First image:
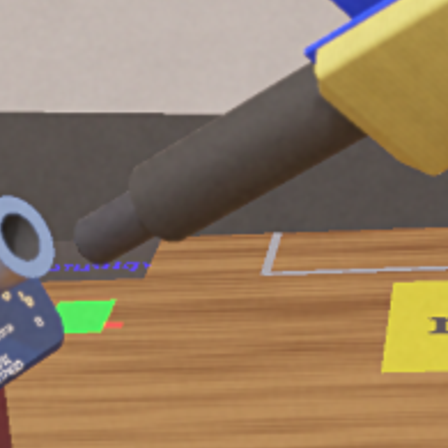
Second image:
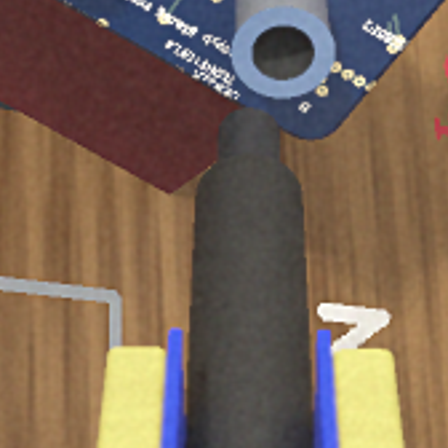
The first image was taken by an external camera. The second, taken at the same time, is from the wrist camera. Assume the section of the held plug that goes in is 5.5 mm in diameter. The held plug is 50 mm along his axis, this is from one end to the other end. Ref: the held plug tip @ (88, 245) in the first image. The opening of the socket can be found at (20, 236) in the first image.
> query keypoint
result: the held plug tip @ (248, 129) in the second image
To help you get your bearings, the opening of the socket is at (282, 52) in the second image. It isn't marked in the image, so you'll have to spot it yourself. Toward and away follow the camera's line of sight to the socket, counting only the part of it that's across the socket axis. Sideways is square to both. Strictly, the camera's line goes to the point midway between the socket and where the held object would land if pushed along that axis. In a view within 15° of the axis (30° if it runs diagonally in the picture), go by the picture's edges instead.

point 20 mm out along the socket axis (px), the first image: (148, 159)
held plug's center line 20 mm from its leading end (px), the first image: (223, 166)
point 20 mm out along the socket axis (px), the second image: (287, 172)
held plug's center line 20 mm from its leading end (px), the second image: (249, 263)
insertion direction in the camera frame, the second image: [0.08, -0.54, 0.84]
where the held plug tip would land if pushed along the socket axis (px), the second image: (248, 83)
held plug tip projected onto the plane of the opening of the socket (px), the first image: (37, 274)
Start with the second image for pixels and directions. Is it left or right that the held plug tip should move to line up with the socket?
right
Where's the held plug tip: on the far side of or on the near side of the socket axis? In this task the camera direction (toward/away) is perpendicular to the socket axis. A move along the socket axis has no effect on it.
far side
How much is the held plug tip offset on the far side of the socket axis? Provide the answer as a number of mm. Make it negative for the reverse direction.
3
